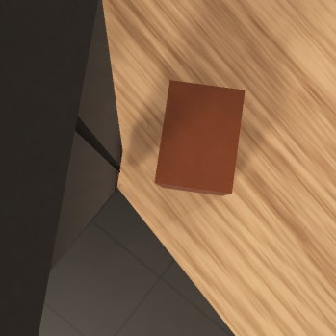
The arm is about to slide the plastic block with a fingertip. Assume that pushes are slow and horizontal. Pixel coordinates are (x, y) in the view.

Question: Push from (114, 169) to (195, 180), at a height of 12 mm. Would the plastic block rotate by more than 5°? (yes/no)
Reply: yes
